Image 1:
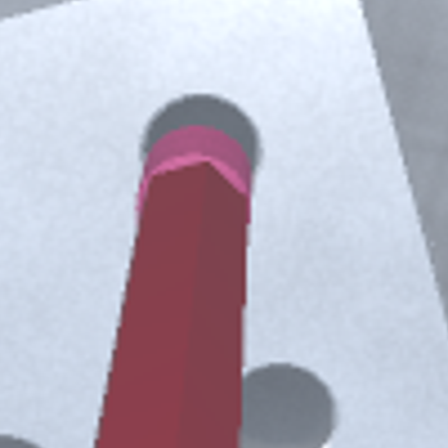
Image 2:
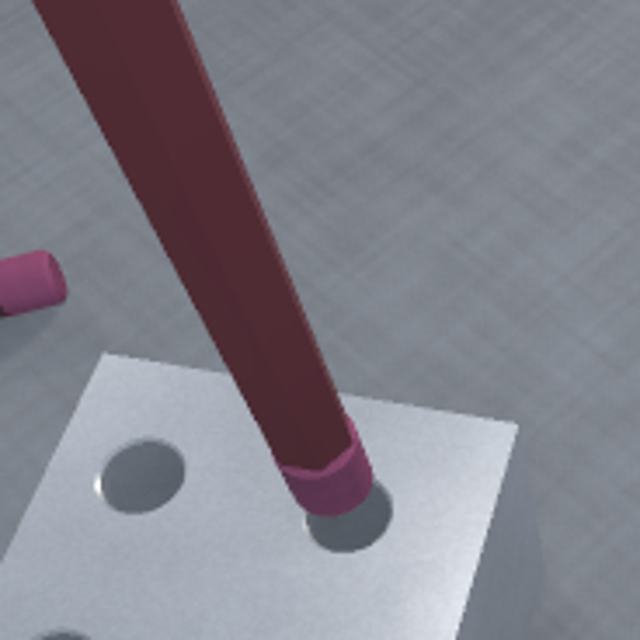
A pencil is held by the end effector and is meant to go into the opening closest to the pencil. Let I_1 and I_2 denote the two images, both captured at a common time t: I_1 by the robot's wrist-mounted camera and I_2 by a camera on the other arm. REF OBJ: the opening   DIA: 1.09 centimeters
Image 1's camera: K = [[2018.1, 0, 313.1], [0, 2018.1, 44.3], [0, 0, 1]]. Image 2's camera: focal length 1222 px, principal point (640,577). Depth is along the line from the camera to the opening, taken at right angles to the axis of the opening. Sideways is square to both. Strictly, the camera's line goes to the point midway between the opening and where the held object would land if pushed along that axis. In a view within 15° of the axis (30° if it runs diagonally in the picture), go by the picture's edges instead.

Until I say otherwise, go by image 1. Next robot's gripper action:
It's lined up and straight, so guide it straight in.
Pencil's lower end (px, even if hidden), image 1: (197,175)
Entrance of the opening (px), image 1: (201,153)
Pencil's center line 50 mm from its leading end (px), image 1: (170,399)
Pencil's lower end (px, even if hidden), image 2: (334,484)
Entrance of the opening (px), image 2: (347,512)
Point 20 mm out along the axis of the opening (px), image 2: (308,427)
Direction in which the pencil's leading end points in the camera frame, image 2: [0.01, 0.44, 0.90]
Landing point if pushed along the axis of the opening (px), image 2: (347,512)
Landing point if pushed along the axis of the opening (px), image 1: (200,153)
